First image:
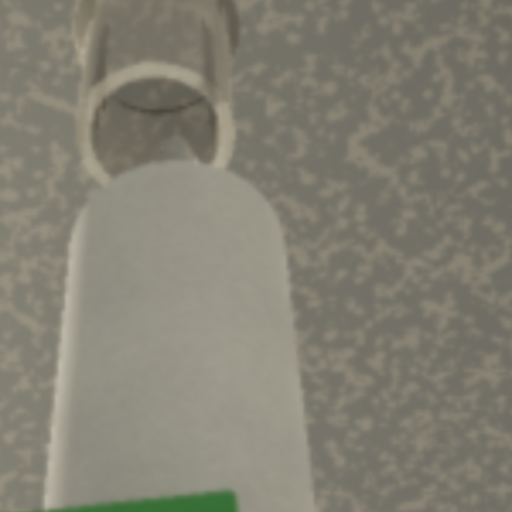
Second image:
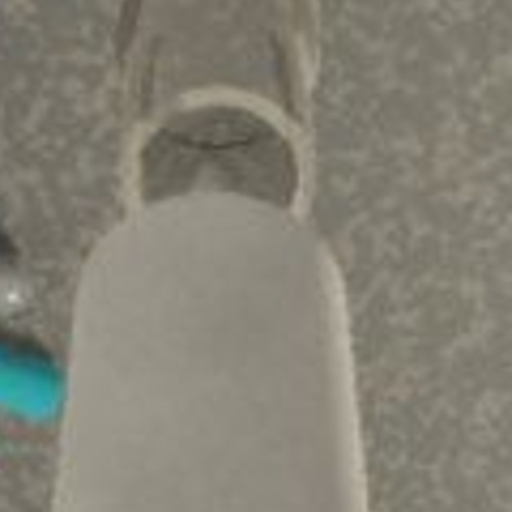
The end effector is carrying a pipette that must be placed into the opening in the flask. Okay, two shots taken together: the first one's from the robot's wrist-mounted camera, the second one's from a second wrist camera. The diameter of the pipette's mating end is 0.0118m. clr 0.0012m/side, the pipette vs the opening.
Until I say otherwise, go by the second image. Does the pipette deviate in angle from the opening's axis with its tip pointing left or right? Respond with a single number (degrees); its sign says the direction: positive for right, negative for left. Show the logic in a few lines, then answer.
Tip at (211, 174)
30 mm back along its center line: (210, 378)
If it were straight, that would be at (210, 378)
The difference has a component of 0.0 px left
At about 13.95 px/mm, that's 0.0 / 13.95 = 0.0 mm
Its back end leans asin(0.0 / 30) = 0° that way
Answer: 0

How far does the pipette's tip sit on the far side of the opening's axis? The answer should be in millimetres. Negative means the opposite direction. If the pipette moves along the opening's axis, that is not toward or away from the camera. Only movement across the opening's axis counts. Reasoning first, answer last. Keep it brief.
The second image: tip at (211, 174), opening at (217, 178)
The first image: tip at (176, 145), opening at (155, 136)
Let g be the gap along the axis, d the offset away from the second image's camera, and s the offset to the right in the second image
s ≈ -0.5 mm
In the second image it looks -0.3 mm out along the axis: 0.48 g + 0.88 d = -0.3
In the first image it looks 2.3 mm across the axis (right is positive): -0.99 d + 0.15 s = 2.3
Solving: g = 3.8 mm, d = -2.4 mm
Answer: -2.4

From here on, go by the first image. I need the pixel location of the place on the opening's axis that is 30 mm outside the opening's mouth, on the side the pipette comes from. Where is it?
(152, 294)

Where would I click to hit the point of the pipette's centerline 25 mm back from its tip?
(177, 278)

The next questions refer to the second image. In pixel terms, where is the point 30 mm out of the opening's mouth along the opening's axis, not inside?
(218, 377)

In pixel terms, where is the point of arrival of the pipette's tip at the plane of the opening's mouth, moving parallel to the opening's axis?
(211, 154)

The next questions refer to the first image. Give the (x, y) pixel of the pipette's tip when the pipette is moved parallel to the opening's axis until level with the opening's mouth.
(176, 129)

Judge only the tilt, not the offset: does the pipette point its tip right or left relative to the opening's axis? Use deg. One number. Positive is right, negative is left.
0
